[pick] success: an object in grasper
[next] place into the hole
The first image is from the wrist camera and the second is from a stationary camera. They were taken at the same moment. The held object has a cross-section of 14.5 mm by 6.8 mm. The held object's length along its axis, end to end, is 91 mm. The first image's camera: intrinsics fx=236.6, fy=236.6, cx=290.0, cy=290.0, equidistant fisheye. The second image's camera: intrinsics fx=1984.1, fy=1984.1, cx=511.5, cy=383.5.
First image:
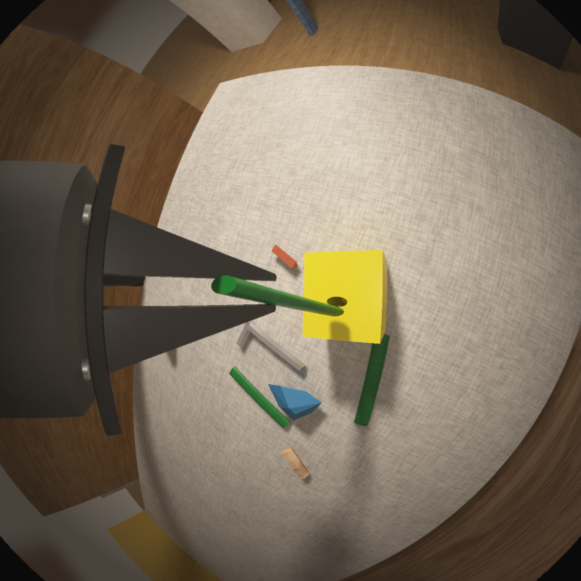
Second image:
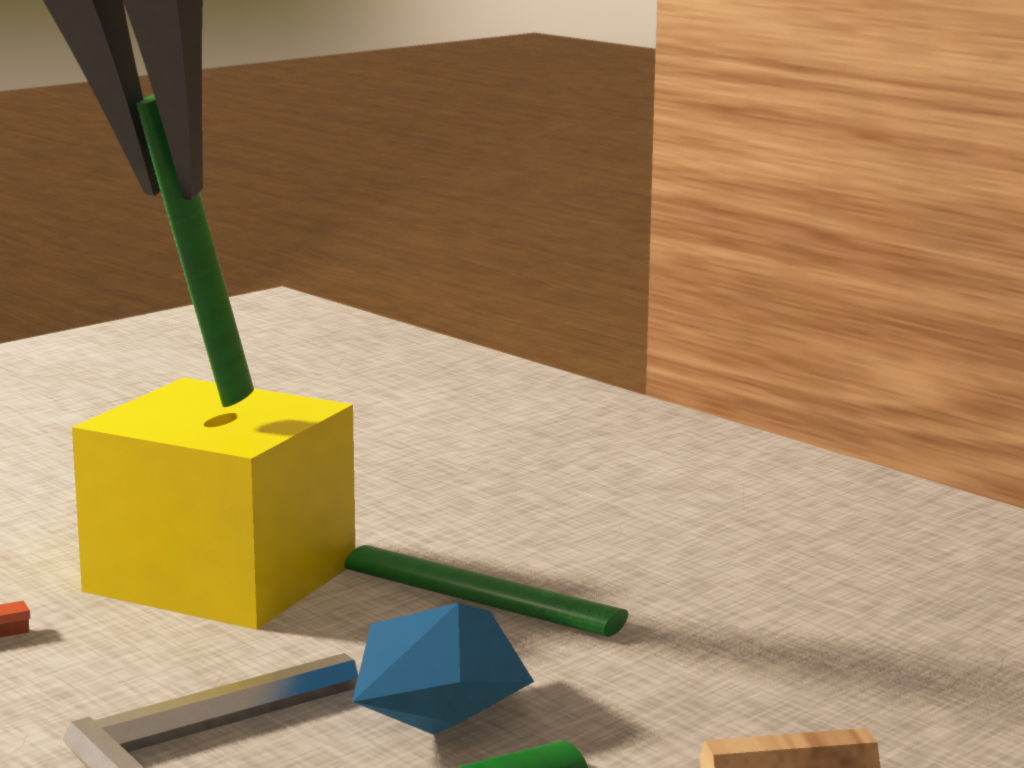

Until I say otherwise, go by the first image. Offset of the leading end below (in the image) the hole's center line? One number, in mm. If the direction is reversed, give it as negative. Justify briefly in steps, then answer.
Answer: Leading end at [333, 311], hole at [336, 301]
Gap along the axis ≈ 7.9 mm
Pushed straight in, it lands at [337, 310]
Its miss has a component of 8.5 px toward the bottom of the picture
Scale that way ≈ 1.45 px/mm
Offset = 8.5 / 1.45 = 5.9 mm
Answer: 5.9
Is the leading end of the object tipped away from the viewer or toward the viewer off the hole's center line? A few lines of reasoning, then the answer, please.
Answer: Leading end at [333, 311]
50 mm back along its center line: [290, 301]
If it were straight, that would be at [303, 319]
The difference has a component of 10.4 px away from the viewer
At about 1.91 px/mm, that's 10.4 / 1.91 = 5.4 mm
Its rear end leans asin(5.4 / 50) = 6° that way, so its leading end points toward the viewer
Answer: Toward
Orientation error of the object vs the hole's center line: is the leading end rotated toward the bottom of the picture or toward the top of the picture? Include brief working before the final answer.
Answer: Leading end at [333, 311]
50 mm back along its center line: [290, 301]
If it were straight, that would be at [303, 319]
The difference has a component of 20.8 px toward the top of the picture
At about 2.11 px/mm, that's 20.8 / 2.11 = 9.9 mm
Its rear end leans asin(9.9 / 50) = 11° that way, so its leading end points toward the bottom of the picture
Answer: Down
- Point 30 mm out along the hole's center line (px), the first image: [322, 303]
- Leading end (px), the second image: [238, 397]
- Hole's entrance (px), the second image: [221, 420]
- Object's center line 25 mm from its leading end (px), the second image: [216, 318]
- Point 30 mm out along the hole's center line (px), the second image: [217, 322]
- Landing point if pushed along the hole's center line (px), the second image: [239, 422]
